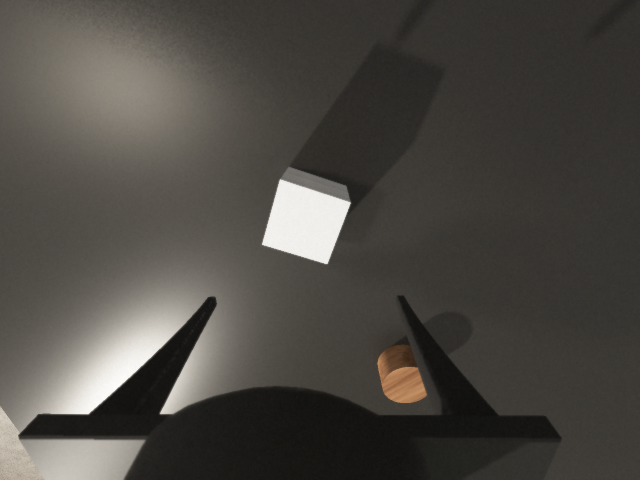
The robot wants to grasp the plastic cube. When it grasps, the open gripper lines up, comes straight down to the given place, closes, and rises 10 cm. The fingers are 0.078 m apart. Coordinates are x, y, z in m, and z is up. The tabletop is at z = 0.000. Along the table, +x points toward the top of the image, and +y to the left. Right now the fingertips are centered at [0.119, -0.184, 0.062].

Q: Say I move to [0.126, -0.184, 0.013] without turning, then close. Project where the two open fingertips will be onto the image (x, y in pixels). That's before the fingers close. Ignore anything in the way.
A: [242, 241] and [377, 239]

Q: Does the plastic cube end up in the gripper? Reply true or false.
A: false
